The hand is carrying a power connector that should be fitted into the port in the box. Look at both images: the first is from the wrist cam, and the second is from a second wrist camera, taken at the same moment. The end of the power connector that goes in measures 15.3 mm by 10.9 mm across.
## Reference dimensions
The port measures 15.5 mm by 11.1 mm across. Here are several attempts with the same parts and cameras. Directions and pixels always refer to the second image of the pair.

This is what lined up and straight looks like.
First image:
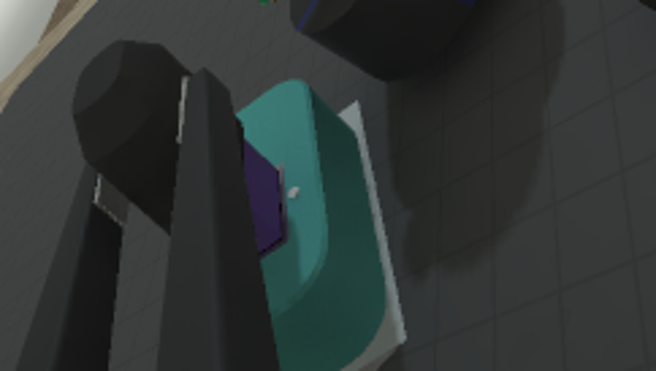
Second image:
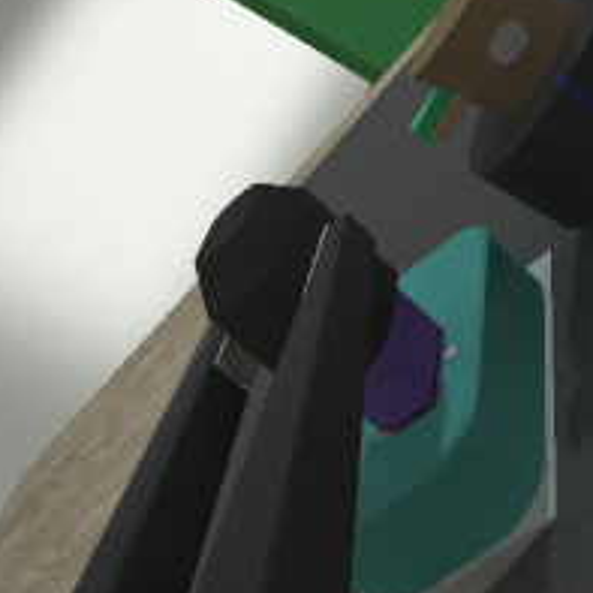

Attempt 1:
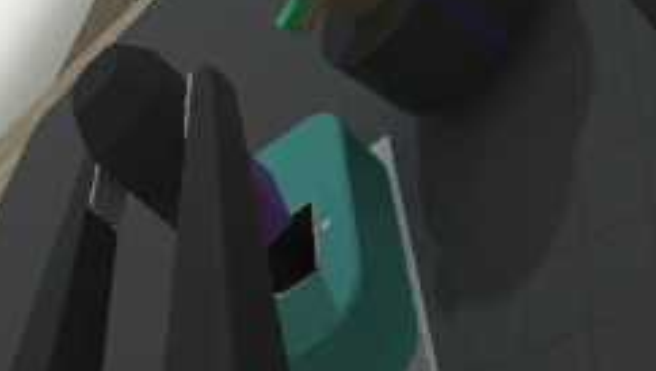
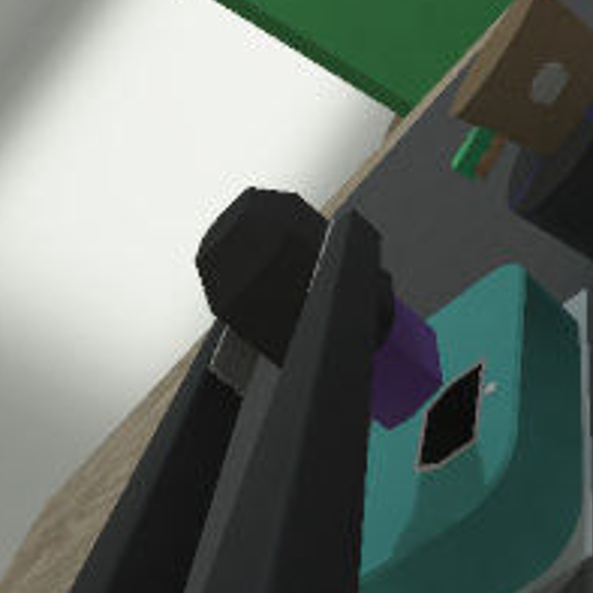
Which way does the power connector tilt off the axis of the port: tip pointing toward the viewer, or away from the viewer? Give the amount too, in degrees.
toward, 2 degrees

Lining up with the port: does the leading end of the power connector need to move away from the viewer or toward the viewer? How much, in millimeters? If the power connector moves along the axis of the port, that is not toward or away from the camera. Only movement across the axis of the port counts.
away, 2.8 mm
